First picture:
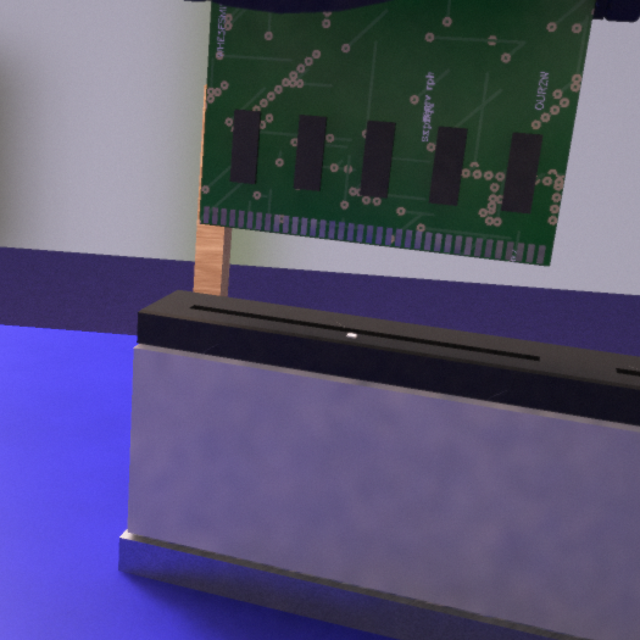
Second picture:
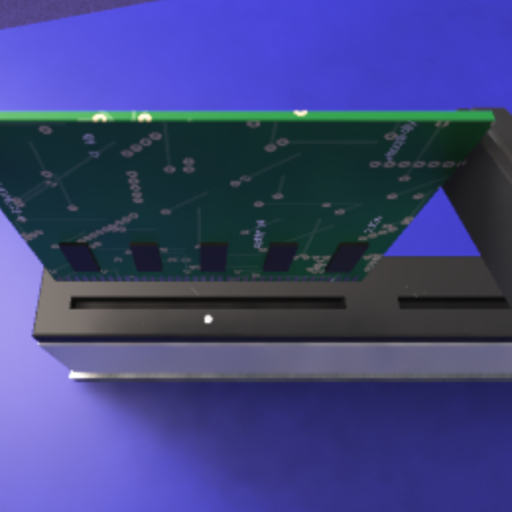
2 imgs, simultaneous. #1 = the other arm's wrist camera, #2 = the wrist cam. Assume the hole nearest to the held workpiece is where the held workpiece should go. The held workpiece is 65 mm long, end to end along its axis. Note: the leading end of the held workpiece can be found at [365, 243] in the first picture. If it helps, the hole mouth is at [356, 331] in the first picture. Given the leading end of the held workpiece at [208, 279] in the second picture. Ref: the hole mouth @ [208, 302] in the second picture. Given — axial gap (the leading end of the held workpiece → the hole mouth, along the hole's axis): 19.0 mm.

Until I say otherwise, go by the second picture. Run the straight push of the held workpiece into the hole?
Yes. It's lined up and straight, so slide it straight in.
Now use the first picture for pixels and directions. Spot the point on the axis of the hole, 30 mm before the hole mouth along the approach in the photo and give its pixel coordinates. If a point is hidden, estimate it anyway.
[371, 190]
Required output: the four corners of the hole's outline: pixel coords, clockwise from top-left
[188, 308], [194, 304], [540, 356], [539, 361]
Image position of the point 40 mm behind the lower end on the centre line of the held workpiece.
[387, 41]
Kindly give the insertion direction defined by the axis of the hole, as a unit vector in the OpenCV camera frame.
[-0.07, 0.95, 0.29]
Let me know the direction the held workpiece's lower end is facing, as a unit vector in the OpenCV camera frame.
[-0.07, 0.95, 0.29]
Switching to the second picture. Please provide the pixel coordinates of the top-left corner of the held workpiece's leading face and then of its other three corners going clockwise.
[63, 275], [353, 275], [354, 282], [62, 282]
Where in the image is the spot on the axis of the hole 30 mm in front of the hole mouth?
[209, 263]
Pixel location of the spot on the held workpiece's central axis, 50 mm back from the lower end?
[212, 174]
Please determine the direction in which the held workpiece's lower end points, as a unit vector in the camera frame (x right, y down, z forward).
[0.00, 0.52, 0.85]
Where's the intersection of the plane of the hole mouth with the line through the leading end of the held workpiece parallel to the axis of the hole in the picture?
[207, 301]
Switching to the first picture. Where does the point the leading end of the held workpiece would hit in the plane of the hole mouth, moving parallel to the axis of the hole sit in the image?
[355, 331]
